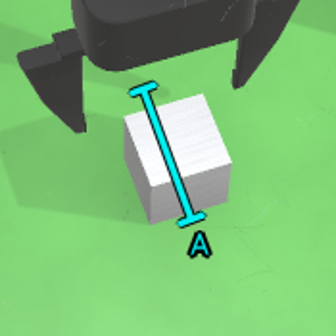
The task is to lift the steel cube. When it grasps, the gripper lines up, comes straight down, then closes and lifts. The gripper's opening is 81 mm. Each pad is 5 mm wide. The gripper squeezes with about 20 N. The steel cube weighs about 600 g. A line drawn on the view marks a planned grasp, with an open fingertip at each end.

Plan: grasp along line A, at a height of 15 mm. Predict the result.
It's held firmly, and lifts cleanly.
